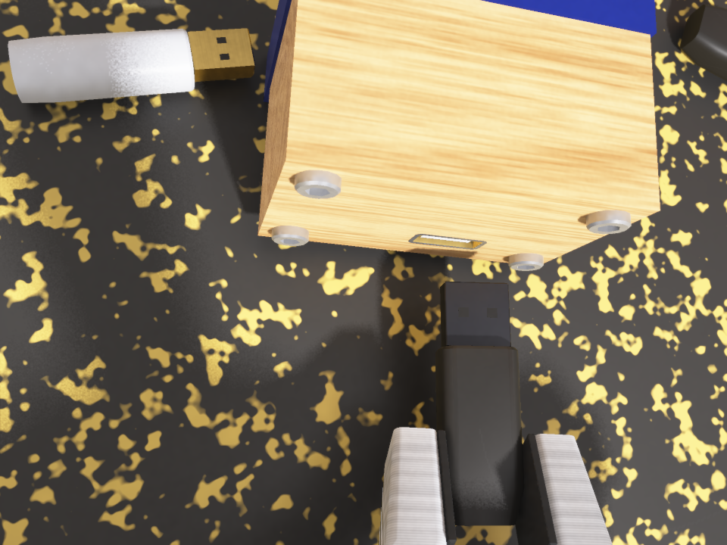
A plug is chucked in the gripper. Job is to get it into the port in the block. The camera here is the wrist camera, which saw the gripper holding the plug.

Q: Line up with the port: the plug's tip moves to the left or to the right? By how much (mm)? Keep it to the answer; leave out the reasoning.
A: 5.0 mm left
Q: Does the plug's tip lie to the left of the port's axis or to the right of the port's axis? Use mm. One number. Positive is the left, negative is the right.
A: -5.0
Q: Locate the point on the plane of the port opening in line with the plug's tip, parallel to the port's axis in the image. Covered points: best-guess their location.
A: (474, 244)
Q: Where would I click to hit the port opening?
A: (447, 241)
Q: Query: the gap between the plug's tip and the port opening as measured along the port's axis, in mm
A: 7.8
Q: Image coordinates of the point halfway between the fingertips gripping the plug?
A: (477, 452)
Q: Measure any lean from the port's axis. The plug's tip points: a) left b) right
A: a
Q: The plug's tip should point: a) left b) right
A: b
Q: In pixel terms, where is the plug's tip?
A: (473, 284)
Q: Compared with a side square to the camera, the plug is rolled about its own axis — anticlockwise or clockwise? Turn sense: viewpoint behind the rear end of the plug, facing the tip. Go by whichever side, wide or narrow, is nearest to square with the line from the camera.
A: clockwise
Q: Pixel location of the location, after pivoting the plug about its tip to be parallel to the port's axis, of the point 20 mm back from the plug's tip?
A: (472, 393)
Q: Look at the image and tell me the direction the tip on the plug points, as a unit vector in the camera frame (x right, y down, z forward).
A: [0.01, -0.97, 0.23]
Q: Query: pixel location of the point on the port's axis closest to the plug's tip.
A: (446, 282)
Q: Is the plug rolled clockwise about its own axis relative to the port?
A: no
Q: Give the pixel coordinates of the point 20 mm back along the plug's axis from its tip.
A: (477, 393)
